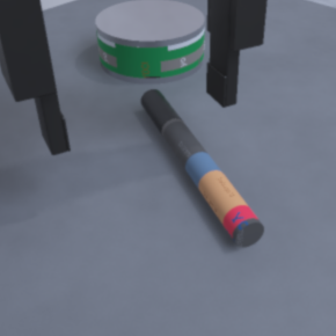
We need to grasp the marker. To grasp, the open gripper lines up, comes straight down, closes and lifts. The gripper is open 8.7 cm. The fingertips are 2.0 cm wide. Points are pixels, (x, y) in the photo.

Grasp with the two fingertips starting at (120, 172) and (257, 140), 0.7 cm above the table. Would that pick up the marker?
Yes.
